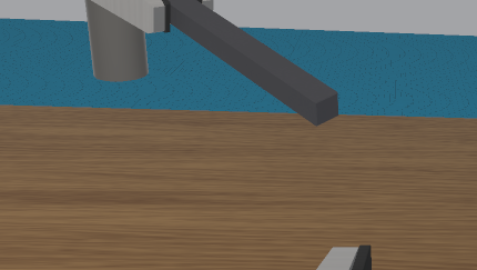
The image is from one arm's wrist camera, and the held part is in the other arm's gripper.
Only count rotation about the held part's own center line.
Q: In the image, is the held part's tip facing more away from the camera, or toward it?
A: Toward
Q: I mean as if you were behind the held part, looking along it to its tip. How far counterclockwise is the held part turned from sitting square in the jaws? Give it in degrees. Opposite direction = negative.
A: -10
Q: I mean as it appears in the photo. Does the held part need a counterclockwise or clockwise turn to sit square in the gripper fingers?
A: Clockwise
